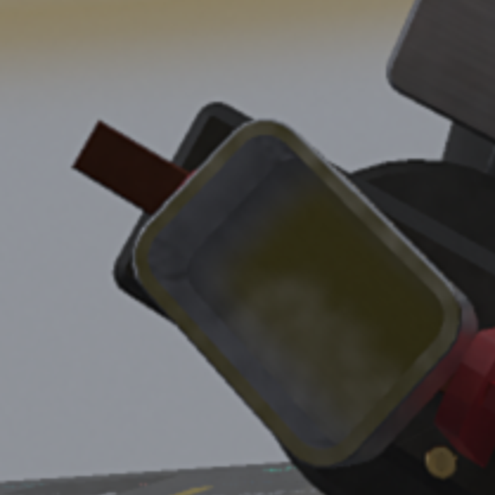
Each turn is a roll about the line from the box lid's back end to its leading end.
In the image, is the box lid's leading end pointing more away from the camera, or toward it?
Toward
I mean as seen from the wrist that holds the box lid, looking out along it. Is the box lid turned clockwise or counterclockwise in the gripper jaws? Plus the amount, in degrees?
Counterclockwise, 15°
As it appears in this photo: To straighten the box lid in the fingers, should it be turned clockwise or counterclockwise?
Counterclockwise
